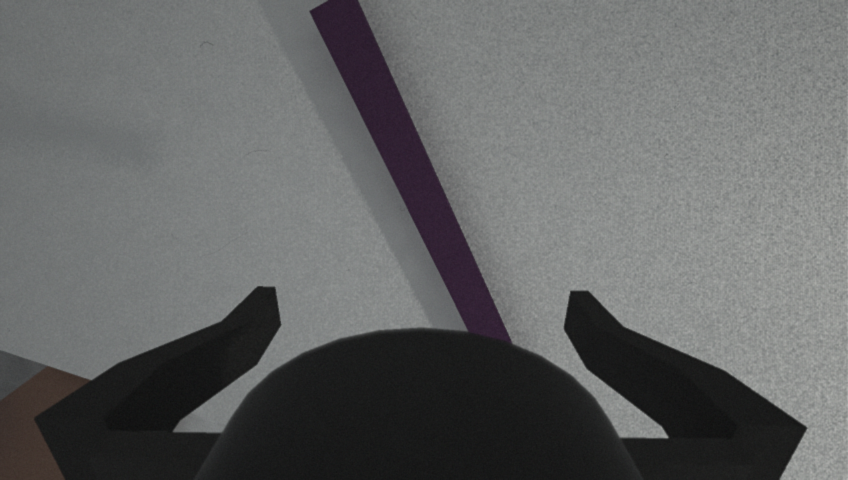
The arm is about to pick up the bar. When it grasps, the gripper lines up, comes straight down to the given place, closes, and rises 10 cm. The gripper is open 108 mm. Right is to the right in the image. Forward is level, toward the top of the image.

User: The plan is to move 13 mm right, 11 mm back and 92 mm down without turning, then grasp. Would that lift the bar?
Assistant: No.

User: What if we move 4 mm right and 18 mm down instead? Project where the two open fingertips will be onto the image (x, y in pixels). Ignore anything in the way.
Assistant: (304, 283) and (561, 286)

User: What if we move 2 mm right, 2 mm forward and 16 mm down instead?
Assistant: (297, 280) and (558, 283)

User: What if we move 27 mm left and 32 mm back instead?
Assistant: (223, 374) and (488, 378)

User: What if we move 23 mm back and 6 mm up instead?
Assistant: (281, 366) and (563, 369)

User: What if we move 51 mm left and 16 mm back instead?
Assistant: (155, 340) and (431, 344)

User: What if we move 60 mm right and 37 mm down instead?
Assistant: (436, 264) and (668, 267)

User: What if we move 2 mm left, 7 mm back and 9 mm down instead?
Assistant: (285, 308) and (552, 312)

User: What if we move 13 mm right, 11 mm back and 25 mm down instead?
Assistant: (330, 296) and (572, 300)
